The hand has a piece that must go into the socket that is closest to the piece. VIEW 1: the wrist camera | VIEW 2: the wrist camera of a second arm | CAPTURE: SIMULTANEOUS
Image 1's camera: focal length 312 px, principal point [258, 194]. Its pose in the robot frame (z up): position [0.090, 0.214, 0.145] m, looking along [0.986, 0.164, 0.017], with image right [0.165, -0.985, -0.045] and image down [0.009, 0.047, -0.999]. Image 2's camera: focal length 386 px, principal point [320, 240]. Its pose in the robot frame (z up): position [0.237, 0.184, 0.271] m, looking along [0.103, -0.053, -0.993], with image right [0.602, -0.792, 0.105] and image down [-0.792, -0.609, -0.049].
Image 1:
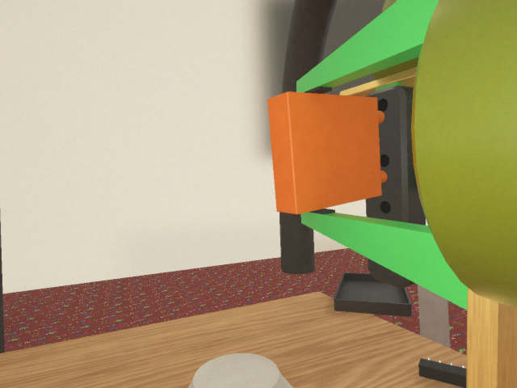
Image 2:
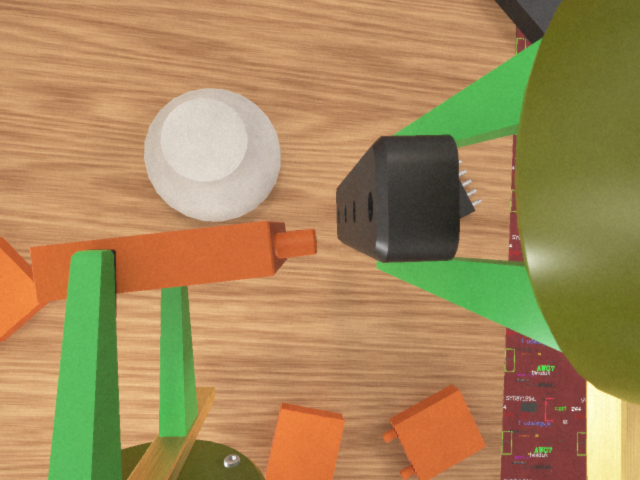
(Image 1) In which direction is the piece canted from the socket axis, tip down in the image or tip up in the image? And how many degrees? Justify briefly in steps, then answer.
Tip at [380, 147]
50 mm back along its center line: [303, 153]
If it were straight, that would be at [296, 150]
The difference has a component of 2.5 px down in the image
At about 2.57 px/mm, that's 2.5 / 2.57 = 1.0 mm
Its back end leans asin(1.0 / 50) = 1° that way, so its tip points up in the image
=> Up, 1°

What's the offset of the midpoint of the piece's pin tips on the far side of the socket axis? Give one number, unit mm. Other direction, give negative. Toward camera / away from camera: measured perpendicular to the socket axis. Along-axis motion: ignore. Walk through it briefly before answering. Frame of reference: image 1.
Image 1: tip at [380, 147], socket at [383, 133]
Image 2: tip at [316, 239], socket at [361, 209]
Let g be the gap along the axis, d the offset away from image 1's camera, and s the offset downward in image 1
s ≈ 6.8 mm
In image 1 it looks 0.6 mm out along the axis: 0.62 g + 0.78 d - 0.02 s = 0.6
In image 2 it looks 12.2 mm out along the axis: 0.99 g - 0.01 d + 0.14 s = 12.2
Solving: g = 11.3 mm, d = -8.0 mm
=> -8.0

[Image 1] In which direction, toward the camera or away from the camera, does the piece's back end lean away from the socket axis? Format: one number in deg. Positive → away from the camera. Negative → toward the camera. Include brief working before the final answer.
If it were straight, the piece would be seen about 39° from end-on
It's seen about 34° from end-on
Its back end leans 39 - 34 = 5° toward the camera, so its tip points away from the camera
=> -5

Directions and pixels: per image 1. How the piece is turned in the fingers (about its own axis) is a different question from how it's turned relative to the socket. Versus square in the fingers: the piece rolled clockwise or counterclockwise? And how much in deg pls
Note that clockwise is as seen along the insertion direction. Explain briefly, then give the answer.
Across its tip, its midline runs from [379, 111] to [382, 182]
Square in the fingers, that would run from [379, 111] to [382, 182]
So it's rolled about 0°
=> 0°
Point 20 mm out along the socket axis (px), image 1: [355, 133]
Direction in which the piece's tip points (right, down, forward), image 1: [0.82, -0.13, 0.56]
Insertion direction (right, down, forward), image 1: [0.86, -0.10, 0.49]
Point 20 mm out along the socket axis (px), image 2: [281, 211]
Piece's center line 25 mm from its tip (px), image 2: [224, 249]
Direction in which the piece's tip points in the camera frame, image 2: [0.99, -0.11, 0.00]
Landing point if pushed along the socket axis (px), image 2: [357, 238]
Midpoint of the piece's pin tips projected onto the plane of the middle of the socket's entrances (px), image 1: [396, 146]

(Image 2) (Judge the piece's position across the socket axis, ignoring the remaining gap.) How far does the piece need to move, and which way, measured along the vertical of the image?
7.4 mm toward the top
